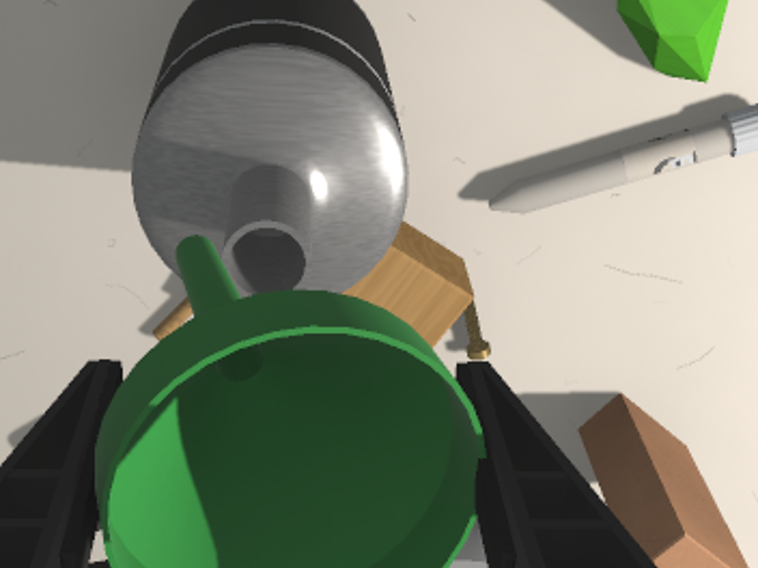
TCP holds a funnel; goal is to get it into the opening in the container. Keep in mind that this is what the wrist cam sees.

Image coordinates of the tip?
(195, 254)
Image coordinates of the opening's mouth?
(267, 263)
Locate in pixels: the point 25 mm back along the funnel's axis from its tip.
(220, 313)
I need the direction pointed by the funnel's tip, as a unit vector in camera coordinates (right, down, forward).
[-0.24, -0.50, 0.83]
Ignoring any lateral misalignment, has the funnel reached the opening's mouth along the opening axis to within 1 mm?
No
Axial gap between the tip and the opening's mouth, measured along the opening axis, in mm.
14.2 mm
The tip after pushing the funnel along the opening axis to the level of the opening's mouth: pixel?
(200, 222)
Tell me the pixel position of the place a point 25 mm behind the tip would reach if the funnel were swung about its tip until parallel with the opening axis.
(184, 320)
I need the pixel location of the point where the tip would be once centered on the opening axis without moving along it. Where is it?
(265, 296)
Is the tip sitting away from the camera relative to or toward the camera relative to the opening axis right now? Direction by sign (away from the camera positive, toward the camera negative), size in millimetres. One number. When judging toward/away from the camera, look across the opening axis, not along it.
-6.8
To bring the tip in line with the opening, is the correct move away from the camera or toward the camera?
Away
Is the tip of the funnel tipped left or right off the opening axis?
Left
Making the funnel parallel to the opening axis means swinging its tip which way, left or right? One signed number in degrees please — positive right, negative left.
13
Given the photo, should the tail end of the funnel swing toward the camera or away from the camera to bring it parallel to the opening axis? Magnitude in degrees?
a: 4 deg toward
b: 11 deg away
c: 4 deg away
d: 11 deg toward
c
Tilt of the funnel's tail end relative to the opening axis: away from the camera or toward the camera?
Toward
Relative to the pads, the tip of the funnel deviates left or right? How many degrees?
13 deg left
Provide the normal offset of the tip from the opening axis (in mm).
15.0
